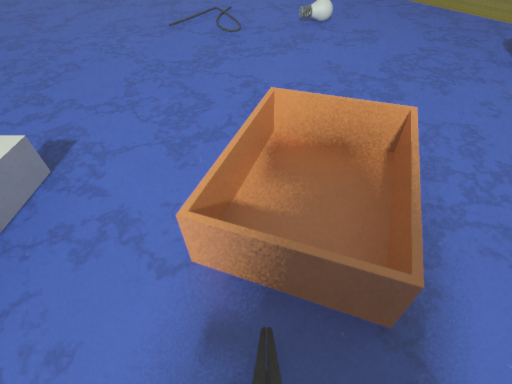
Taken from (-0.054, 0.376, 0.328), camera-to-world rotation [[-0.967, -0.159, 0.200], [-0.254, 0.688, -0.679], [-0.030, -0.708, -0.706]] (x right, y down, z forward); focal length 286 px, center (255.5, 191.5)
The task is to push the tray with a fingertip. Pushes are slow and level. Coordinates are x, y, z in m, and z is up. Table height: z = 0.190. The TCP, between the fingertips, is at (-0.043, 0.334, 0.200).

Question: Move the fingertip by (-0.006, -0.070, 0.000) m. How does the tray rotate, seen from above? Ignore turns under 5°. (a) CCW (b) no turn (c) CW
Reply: b

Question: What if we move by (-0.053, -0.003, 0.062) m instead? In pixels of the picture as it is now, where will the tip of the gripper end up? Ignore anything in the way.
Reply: (482, 286)

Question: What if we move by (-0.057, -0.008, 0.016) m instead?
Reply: (424, 334)

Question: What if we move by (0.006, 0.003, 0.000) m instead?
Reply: (252, 336)
